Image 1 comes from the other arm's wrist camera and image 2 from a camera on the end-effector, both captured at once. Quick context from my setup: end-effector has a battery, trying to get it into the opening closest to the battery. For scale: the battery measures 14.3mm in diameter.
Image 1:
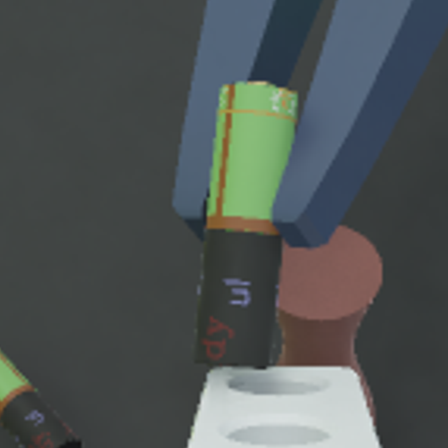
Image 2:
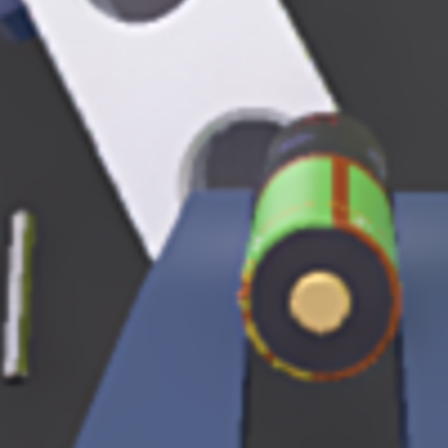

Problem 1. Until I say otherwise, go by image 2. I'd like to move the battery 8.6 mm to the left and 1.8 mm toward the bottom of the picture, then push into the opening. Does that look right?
No. Swing the battery's back end 10° toward the top of the picture, pivoting on its tip. Then make that move, and push it straight in.
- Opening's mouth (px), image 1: (278, 383)
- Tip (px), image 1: (231, 364)
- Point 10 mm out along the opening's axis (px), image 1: (278, 326)
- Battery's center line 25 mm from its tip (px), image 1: (245, 225)
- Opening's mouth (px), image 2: (253, 185)
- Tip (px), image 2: (325, 171)
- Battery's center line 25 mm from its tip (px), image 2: (323, 226)
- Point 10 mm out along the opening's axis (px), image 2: (250, 190)
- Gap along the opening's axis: 2.7 mm
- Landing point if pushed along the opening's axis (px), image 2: (325, 170)
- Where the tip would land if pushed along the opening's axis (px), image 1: (231, 380)
